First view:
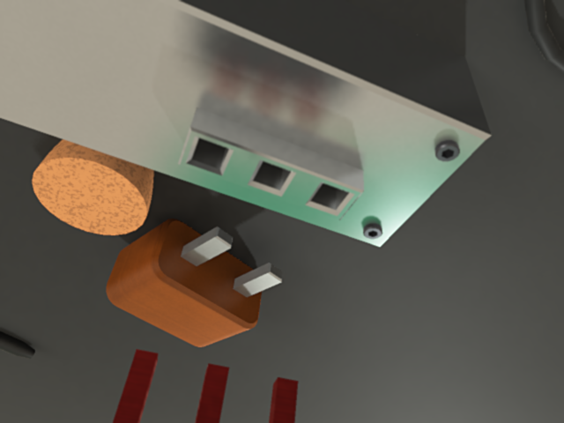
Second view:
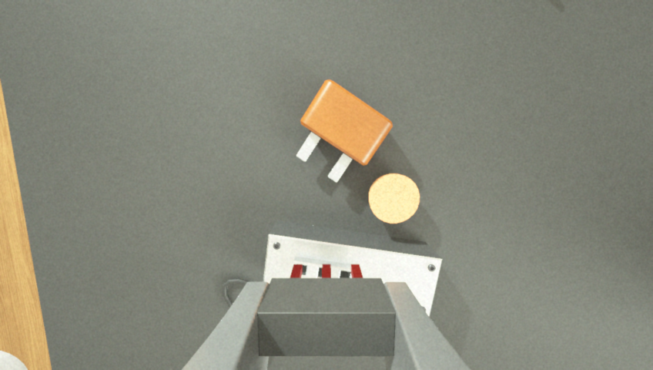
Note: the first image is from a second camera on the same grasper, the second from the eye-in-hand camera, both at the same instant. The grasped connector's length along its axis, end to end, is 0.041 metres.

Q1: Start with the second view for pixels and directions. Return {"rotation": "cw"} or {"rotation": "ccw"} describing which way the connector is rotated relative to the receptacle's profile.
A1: {"rotation": "ccw"}
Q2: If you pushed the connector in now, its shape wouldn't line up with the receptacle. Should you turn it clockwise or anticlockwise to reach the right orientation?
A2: Turn it clockwise.
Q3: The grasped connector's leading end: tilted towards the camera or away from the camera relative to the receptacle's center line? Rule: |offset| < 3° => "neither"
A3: neither
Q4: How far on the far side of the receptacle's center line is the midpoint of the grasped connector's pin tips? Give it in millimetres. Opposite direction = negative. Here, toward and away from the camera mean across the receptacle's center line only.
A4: -18
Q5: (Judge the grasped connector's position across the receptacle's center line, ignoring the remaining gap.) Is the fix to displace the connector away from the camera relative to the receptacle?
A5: Yes
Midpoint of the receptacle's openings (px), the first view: [271, 178]
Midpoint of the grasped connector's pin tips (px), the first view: [217, 369]
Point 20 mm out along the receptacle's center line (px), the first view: [258, 268]
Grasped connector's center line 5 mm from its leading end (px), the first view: [211, 399]
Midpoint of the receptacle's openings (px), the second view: [323, 273]
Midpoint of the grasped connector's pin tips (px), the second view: [326, 267]
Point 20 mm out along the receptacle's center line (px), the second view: [322, 294]
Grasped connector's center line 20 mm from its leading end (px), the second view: [326, 293]
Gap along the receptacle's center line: 30 mm
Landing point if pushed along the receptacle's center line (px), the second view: [327, 242]
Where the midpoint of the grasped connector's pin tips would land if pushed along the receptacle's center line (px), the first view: [242, 233]
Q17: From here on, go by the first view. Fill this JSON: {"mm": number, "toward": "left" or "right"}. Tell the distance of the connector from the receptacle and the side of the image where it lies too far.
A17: {"mm": 4, "toward": "left"}
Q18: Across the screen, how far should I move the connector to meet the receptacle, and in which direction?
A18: 4 mm to the right
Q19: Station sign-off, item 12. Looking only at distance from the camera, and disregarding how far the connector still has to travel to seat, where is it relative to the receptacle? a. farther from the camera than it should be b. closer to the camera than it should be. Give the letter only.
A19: a
